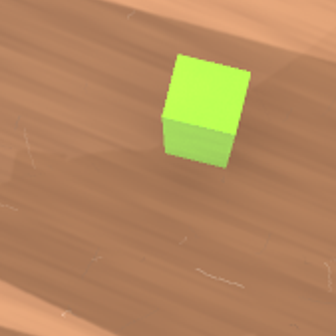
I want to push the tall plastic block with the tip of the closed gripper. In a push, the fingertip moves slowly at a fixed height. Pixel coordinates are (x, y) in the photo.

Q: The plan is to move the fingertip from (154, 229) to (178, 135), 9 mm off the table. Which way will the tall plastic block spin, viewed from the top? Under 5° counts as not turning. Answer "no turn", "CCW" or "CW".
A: CW
